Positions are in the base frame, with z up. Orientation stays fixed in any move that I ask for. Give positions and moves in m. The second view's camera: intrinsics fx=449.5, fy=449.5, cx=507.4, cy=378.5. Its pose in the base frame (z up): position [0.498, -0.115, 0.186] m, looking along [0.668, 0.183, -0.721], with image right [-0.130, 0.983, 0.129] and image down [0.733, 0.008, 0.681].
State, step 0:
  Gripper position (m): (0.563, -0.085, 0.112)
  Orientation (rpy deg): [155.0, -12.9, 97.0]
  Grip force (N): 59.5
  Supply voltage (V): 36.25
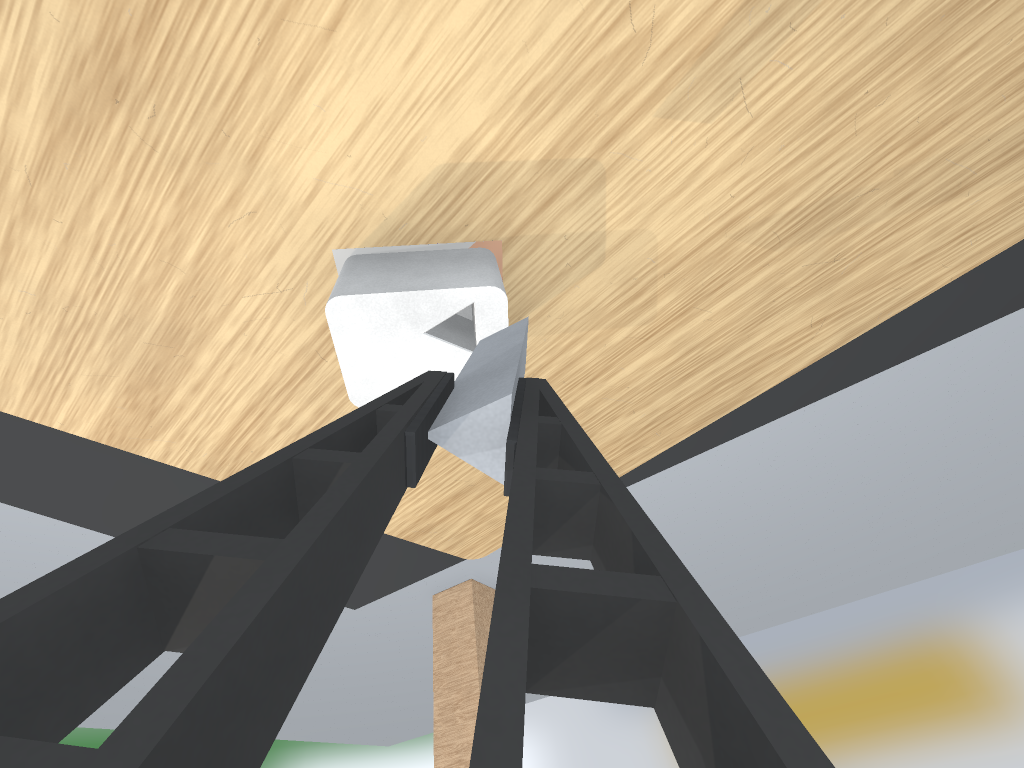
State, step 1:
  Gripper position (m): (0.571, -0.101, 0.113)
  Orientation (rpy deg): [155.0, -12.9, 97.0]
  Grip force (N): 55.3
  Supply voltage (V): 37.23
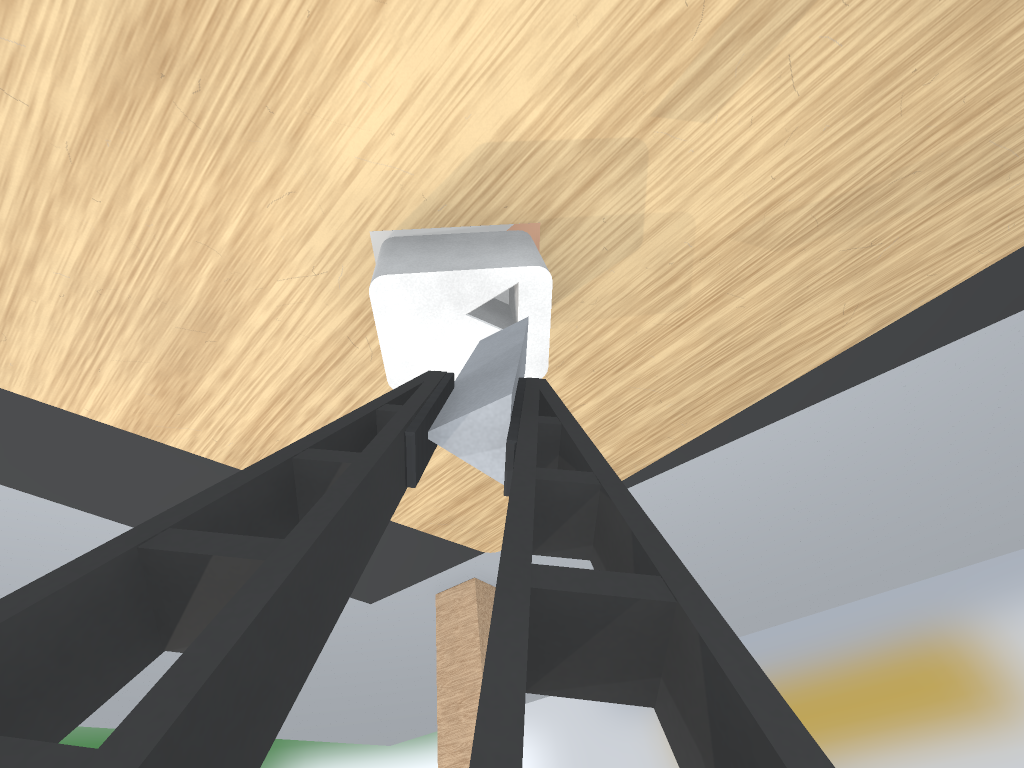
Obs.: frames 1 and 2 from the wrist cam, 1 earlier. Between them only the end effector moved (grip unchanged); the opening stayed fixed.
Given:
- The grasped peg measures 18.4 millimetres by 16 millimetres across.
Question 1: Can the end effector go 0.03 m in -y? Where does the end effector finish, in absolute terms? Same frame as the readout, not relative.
(0.571, -0.131, 0.113)
